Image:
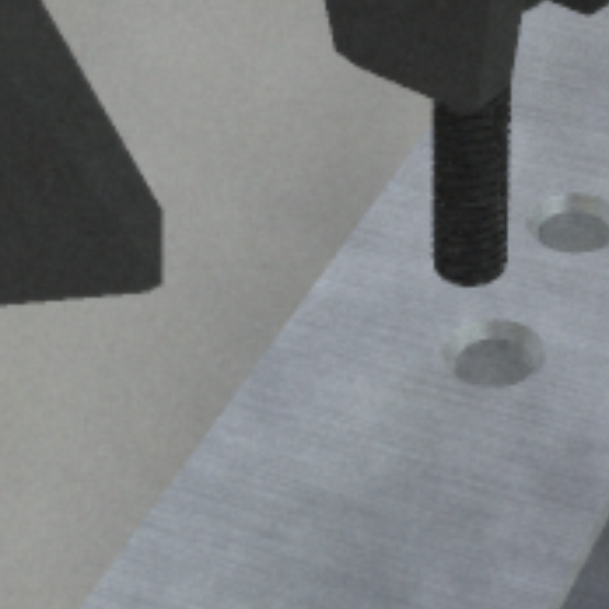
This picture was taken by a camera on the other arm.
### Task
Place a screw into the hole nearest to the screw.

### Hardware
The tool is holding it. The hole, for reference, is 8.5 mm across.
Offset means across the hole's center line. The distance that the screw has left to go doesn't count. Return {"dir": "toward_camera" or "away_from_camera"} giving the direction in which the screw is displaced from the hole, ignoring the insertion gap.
{"dir": "away_from_camera"}
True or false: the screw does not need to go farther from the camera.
True
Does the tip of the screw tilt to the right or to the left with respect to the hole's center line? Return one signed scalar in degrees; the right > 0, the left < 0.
0
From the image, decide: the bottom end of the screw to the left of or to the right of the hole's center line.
Left
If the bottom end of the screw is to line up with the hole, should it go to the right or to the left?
Right
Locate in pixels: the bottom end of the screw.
(469, 265)
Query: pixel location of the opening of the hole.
(494, 352)
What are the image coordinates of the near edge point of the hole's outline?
(494, 378)
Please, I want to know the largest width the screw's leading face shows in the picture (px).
72 px
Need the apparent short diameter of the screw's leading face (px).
44 px
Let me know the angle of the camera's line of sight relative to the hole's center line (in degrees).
50°
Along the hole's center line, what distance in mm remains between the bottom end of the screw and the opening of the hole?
10 mm
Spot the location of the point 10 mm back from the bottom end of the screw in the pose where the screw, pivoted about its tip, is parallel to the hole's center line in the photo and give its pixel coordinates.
(470, 183)
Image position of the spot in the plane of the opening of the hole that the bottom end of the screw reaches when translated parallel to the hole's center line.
(469, 341)
